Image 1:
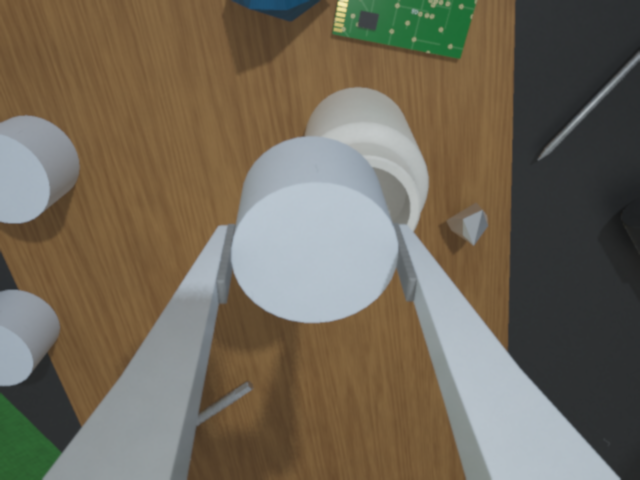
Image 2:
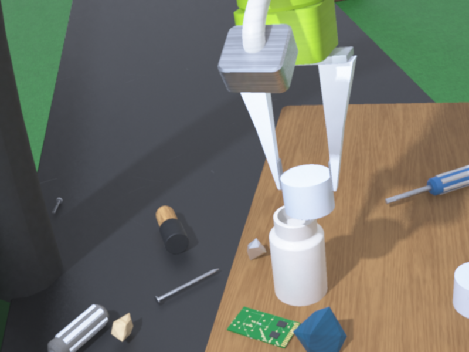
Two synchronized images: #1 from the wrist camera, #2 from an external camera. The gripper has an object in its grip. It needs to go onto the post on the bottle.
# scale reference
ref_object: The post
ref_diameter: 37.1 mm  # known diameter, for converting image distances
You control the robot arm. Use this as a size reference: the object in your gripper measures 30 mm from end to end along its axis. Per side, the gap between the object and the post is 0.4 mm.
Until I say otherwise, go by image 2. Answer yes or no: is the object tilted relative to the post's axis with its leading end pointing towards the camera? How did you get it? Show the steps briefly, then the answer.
Leading end at (309, 207)
20 mm back along its center line: (307, 186)
If it were straight, that would be at (308, 187)
The difference has a component of 1.3 px away from the camera
At about 0.65 px/mm, that's 1.3 / 0.65 = 2.0 mm
Its rear end leans asin(2.0 / 20) = 6° that way, so its leading end points towards the camera
Answer: Yes
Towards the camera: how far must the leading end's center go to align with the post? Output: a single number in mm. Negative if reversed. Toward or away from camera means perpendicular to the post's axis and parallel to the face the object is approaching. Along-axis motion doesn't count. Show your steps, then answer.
Image 2: leading end at (309, 207), post at (294, 214)
Image 1: leading end at (311, 202), post at (364, 210)
Let g be the gap along the axis, d the offset away from image 2's camera, and s the offset to the right in image 2
s ≈ 13.2 mm
In image 2 it looks 4.7 mm out along the axis: 0.83 g + 0.56 d - 0.01 s = 4.7
In image 1 it looks -4.1 mm out along the axis: 0.4 g + 0.9 d + 0.15 s = -4.1
Solving: g = 14.8 mm, d = -13.3 mm
Answer: -13.3
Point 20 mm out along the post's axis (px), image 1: (366, 237)
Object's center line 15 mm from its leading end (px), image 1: (313, 227)
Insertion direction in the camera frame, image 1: [0.03, -0.45, 0.89]
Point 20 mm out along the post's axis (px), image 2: (293, 195)
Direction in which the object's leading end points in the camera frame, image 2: [0.15, 0.90, 0.41]
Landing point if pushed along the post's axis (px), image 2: (310, 222)
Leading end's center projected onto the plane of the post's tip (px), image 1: (313, 184)
